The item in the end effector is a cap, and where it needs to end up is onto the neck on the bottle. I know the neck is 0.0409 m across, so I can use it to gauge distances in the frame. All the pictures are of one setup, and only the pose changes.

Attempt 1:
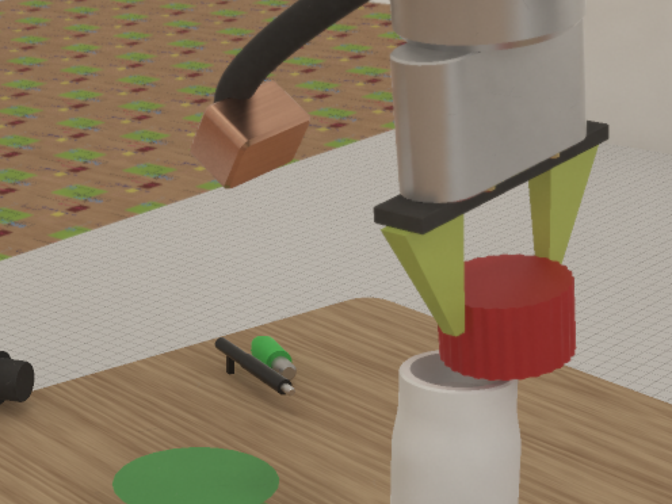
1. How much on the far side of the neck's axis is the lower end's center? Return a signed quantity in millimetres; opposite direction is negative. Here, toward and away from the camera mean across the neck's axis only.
-2
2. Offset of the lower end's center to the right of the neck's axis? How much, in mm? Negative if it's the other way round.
16
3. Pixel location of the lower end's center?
(507, 350)
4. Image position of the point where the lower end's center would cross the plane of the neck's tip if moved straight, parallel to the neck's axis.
(506, 373)
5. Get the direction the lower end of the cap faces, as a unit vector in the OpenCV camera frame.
[0.13, 0.89, 0.43]
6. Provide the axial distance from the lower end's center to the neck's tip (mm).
8 mm

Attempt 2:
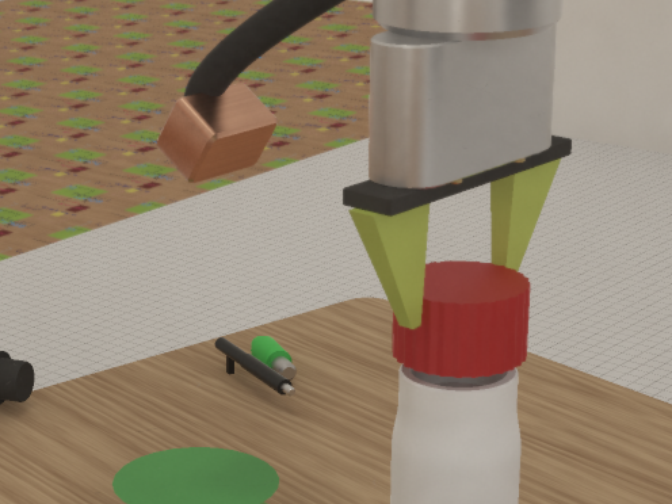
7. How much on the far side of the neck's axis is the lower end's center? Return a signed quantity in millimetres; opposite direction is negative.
0
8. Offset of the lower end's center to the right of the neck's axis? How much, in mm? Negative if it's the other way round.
0
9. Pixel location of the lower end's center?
(459, 353)
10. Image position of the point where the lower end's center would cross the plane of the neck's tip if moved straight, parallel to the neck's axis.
(458, 369)
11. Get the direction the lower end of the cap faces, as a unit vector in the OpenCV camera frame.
[0.03, 0.93, 0.37]
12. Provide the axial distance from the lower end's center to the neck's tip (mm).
6 mm
